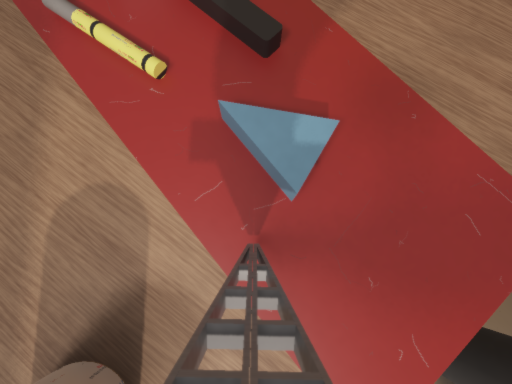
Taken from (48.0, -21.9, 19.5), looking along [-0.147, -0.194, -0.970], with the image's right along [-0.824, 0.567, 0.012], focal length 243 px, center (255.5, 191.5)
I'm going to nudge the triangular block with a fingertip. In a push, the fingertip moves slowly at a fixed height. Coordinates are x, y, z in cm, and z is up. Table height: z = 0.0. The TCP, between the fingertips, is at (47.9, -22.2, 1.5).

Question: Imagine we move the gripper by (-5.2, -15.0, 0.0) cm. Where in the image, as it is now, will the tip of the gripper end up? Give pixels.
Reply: (205, 69)

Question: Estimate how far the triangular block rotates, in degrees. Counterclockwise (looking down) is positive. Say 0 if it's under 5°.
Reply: 0
